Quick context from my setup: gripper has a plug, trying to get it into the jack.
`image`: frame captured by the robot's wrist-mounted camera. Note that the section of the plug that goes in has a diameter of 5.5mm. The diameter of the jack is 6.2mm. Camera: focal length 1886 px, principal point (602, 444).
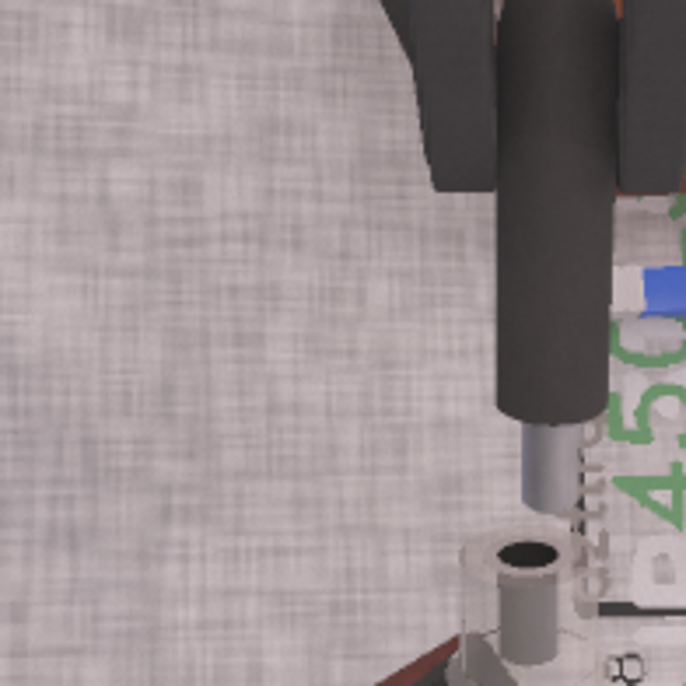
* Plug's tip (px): (549, 505)
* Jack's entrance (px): (528, 555)
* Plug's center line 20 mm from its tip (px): (553, 311)
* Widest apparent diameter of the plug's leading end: 40 px
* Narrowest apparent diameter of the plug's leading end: 19 px
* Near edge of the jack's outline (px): (528, 569)
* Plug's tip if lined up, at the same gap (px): (527, 476)
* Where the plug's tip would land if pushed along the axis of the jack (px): (549, 585)
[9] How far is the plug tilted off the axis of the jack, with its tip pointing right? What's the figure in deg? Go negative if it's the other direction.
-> -1
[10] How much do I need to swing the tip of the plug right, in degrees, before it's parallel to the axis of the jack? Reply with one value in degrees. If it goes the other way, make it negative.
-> 1
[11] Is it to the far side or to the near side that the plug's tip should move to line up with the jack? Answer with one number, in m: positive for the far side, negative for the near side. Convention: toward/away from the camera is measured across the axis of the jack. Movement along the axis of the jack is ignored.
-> 0.0067
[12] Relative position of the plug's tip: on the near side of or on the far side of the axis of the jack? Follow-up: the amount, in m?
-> Near side, 0.0067 m
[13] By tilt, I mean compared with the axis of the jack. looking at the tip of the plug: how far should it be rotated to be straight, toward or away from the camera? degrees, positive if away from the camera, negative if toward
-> -4°
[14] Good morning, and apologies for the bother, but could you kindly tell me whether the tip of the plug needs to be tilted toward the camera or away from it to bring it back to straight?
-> Toward
